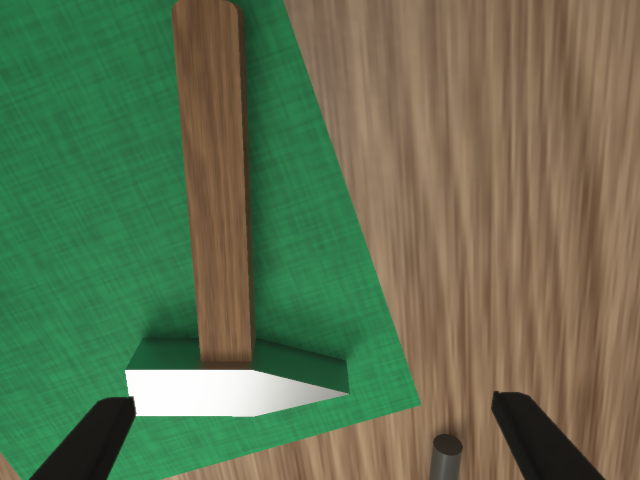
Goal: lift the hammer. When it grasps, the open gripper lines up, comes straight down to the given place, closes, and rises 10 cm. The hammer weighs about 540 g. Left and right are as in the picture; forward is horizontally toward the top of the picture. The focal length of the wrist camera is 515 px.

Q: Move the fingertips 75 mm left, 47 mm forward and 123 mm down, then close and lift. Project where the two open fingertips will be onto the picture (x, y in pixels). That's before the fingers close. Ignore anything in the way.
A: (30, 113) and (227, 111)

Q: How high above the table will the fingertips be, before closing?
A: 13 mm

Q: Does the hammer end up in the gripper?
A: No.

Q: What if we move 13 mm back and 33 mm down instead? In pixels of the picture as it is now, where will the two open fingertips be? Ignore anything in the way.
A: (176, 363) and (450, 360)

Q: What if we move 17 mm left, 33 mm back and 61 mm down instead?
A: (152, 364) and (377, 361)

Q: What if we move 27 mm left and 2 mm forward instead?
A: (12, 398) and (373, 393)
